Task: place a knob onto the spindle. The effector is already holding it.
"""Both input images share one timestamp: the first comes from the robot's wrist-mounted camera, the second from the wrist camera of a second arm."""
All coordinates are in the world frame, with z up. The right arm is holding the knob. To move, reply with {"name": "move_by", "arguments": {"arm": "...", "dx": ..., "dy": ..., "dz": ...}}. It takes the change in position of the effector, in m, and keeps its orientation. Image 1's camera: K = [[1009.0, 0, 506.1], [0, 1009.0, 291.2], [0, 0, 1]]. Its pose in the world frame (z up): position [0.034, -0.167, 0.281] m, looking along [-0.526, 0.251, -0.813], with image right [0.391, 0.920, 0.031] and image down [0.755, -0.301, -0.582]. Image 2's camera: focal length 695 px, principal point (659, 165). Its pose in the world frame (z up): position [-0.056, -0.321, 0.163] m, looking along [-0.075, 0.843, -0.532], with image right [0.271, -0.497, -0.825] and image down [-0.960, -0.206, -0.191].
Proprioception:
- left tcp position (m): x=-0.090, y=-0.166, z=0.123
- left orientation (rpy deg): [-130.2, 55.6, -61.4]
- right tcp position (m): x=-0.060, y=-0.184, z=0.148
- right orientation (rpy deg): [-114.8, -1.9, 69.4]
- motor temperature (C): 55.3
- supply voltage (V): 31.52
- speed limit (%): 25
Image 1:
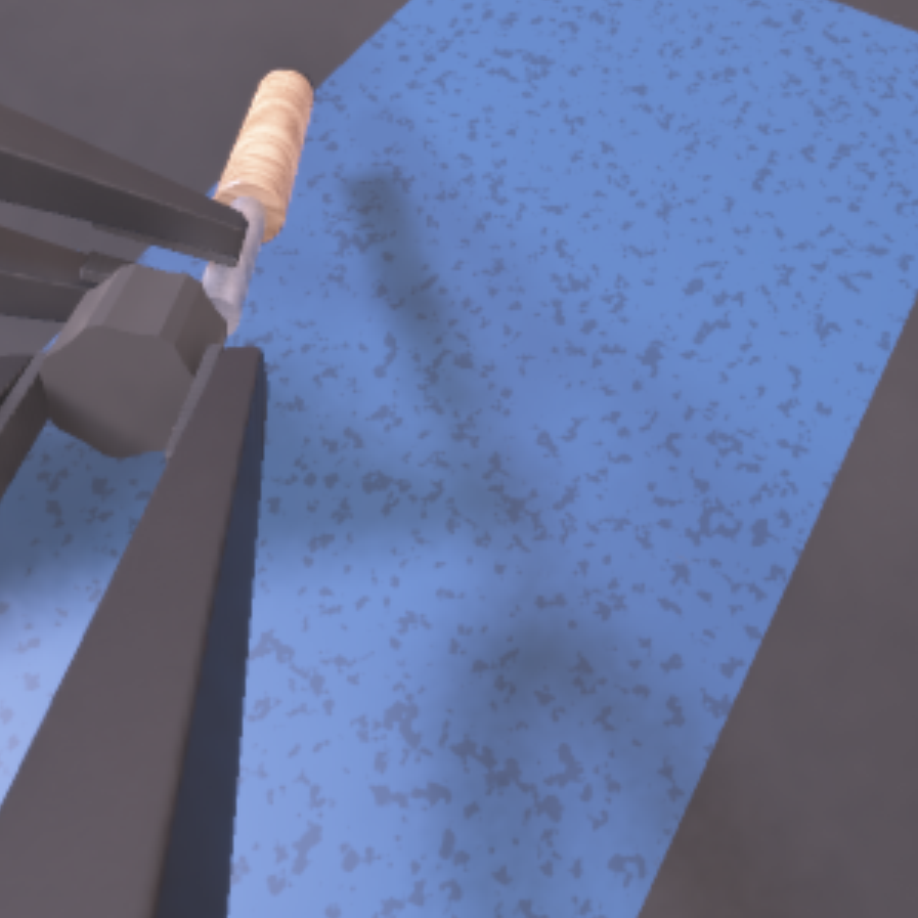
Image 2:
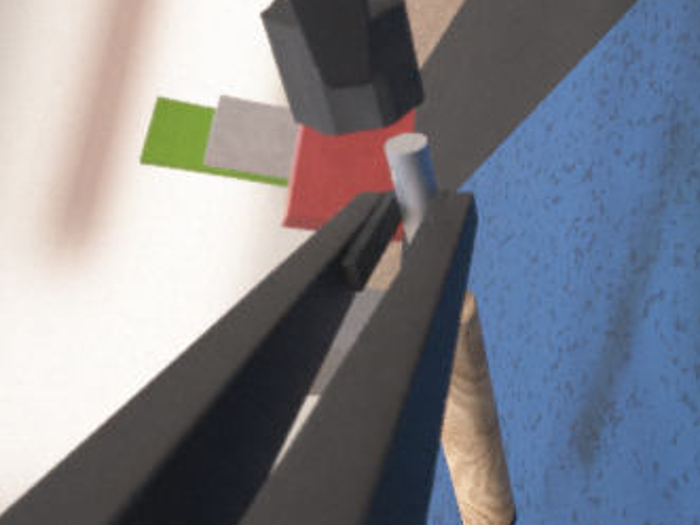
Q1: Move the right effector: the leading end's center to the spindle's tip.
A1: {"name": "move_by", "arguments": {"arm": "right", "dx": -0.007, "dy": 0.009, "dz": -0.012}}
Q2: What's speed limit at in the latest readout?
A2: 25%
